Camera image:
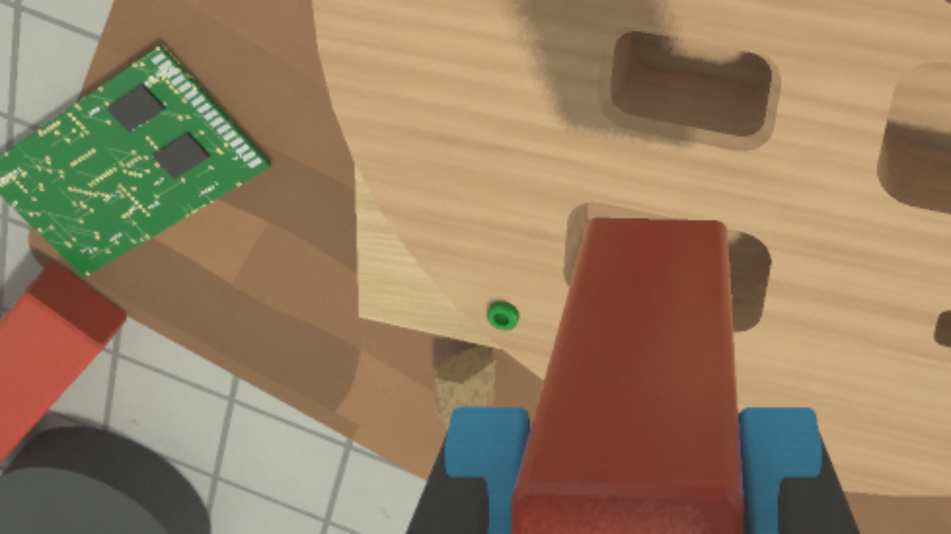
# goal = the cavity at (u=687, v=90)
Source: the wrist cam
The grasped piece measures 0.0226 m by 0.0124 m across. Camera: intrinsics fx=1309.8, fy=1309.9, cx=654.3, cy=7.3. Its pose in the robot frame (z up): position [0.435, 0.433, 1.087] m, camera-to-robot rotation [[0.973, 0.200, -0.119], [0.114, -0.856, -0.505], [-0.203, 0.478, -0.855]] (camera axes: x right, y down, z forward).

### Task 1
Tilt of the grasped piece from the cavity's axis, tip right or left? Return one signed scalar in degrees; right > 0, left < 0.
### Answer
-4

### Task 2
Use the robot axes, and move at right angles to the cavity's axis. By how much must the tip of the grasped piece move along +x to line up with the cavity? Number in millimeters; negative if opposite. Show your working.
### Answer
Move right ≈ -3.6 mm, along [0.99, -0.13, 0.00]
Move to the far side ≈ -14.0 mm, along [-0.13, -0.99, 0.00]
x: -3.6 × 0.99 + -14.0 × -0.13 = -1.7 mm
Final answer: -1.7

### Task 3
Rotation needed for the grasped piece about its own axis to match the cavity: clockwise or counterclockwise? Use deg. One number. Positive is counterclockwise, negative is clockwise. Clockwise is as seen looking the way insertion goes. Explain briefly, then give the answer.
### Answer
Across its tip, its midline runs from (591, 252) to (721, 256)
Matched to the cavity, that would run from (591, 245) to (720, 264)
So it's rolled about 7° counterclockwise
Final answer: -7

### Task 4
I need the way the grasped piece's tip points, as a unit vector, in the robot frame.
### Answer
[-0.11, -0.36, -0.92]

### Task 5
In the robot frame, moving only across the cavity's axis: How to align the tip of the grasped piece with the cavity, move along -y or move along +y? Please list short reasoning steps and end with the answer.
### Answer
Move right ≈ -3.6 mm, along [0.99, -0.13, 0.00]
Move to the far side ≈ -14.0 mm, along [-0.13, -0.99, 0.00]
y: -3.6 × -0.13 + -14.0 × -0.99 = 14.3 mm
Final answer: +y

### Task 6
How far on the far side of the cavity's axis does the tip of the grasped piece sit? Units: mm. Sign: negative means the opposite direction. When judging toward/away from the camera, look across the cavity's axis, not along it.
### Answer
14.0

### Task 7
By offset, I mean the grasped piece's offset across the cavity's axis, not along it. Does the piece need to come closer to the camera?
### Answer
Yes.

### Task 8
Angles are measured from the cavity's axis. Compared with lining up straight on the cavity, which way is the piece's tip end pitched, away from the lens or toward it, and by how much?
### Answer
Away from the lens, 22°

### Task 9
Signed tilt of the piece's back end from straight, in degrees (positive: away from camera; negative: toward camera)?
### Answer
-22°
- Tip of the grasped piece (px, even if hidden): (656, 254)
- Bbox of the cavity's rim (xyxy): [608, 36, 769, 142]
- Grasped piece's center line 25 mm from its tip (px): (650, 314)
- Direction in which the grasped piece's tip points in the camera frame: [0.04, -0.15, 0.99]
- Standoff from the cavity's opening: 26.7 mm
